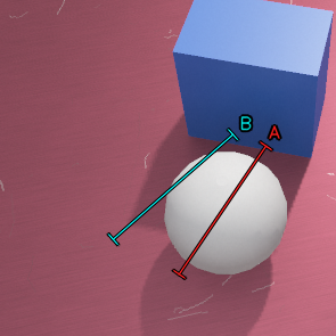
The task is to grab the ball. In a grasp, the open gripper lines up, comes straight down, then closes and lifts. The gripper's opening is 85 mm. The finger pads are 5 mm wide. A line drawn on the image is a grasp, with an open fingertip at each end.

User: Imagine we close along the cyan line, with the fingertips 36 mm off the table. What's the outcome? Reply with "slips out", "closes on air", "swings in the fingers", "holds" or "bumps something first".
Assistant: slips out
